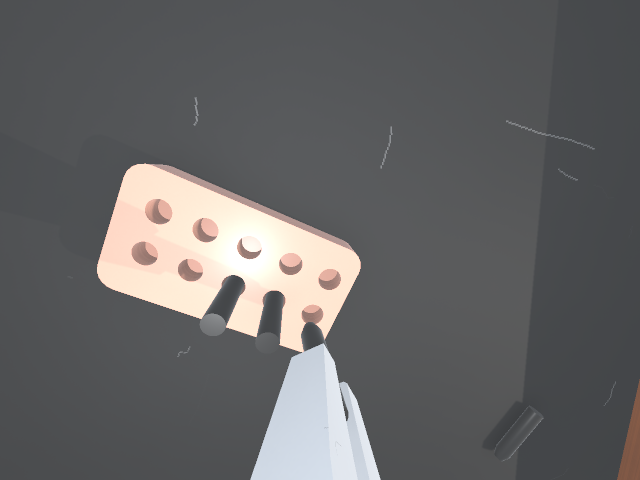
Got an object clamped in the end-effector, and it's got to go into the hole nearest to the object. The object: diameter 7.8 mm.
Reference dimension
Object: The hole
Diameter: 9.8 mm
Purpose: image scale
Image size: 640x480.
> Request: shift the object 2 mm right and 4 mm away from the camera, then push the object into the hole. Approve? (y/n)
No. Swing the object's tail end 5° left, pivoting on its tip. Then make that move, and slide it straight in.

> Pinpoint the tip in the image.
[309, 327]

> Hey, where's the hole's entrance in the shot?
[312, 314]

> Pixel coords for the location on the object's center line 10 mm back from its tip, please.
[314, 344]

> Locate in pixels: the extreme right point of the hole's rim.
[323, 313]

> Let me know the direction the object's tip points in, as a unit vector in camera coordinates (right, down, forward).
[-0.17, -0.22, 0.96]

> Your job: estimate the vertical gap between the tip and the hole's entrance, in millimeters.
16

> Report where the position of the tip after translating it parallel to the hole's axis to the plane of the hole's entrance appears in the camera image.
[307, 306]
